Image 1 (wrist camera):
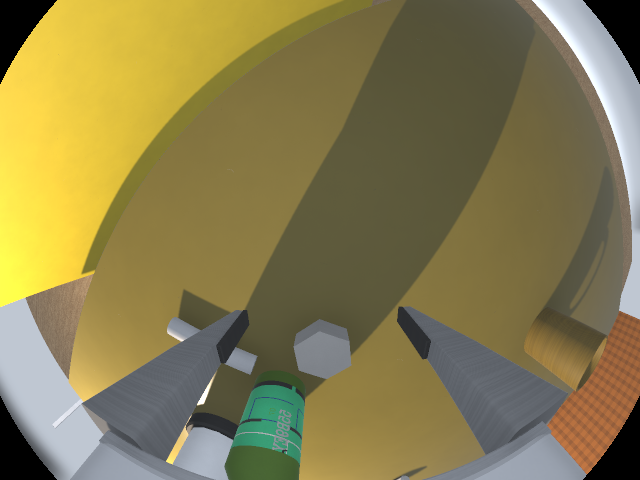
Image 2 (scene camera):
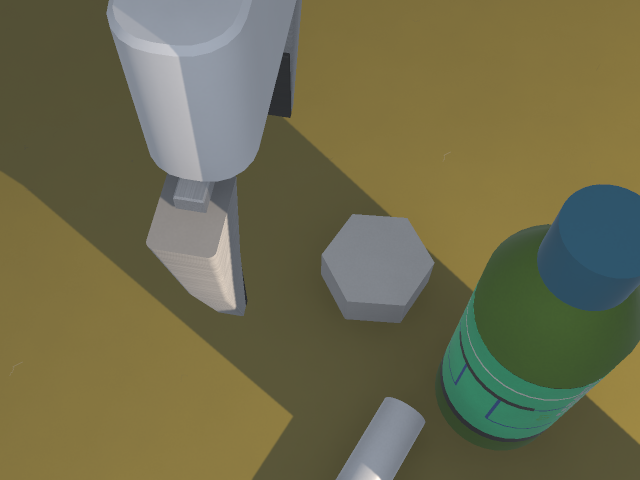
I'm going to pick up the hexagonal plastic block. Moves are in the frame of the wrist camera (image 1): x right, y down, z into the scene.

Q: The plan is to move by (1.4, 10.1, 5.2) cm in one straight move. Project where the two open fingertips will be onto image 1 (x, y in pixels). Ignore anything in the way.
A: (291, 396) and (382, 392)

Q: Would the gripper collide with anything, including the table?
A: Yes
